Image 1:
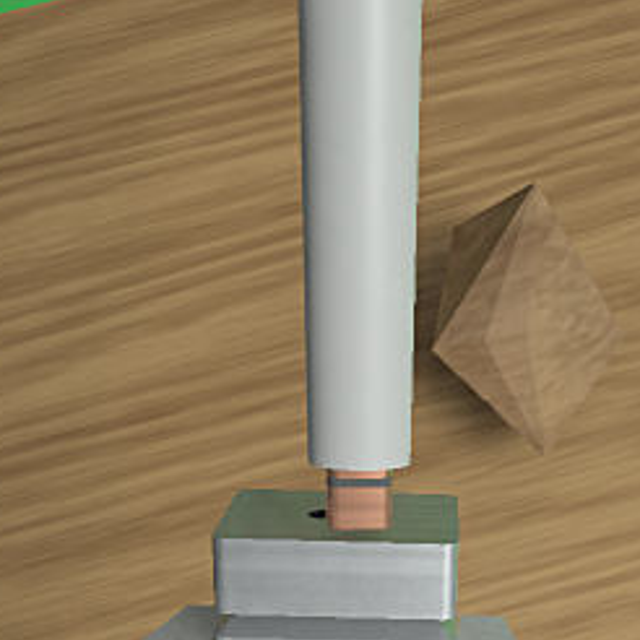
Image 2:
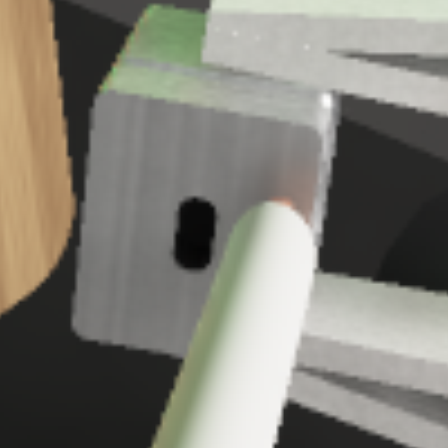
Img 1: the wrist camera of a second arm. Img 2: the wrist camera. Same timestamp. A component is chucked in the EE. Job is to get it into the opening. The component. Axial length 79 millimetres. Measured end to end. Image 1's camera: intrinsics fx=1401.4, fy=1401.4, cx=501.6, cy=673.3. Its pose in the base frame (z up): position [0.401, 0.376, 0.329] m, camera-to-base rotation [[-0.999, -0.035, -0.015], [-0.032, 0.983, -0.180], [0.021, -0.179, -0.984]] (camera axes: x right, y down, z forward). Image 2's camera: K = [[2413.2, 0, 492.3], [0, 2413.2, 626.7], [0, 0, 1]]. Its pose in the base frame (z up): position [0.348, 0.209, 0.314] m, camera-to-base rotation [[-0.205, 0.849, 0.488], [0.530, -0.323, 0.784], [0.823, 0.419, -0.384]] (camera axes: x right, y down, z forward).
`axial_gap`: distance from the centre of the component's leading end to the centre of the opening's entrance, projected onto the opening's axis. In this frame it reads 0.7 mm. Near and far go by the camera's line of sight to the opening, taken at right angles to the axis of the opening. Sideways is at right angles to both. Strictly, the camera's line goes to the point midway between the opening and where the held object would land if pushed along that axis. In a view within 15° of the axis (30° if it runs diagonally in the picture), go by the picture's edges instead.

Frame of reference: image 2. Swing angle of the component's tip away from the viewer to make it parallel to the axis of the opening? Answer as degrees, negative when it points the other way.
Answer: 0
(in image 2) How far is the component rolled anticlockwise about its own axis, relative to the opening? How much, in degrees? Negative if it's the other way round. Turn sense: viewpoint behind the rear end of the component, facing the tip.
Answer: 8
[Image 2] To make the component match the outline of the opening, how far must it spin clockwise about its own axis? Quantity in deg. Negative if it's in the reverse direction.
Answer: 8
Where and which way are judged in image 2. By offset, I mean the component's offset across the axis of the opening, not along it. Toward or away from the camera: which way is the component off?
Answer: Toward the camera
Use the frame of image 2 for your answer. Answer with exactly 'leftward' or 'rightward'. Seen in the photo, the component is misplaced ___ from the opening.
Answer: rightward
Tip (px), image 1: (359, 526)
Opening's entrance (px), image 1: (342, 515)
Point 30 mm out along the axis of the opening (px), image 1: (341, 122)
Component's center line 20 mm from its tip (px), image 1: (359, 259)
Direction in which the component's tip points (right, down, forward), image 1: [-0.04, 0.93, 0.35]
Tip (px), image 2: (279, 230)
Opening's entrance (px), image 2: (194, 235)
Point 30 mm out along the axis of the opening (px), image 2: (128, 408)
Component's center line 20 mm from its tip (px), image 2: (247, 339)
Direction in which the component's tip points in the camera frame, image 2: [0.03, -0.49, 0.87]
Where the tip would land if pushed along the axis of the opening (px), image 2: (280, 227)
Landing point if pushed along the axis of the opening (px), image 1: (359, 534)
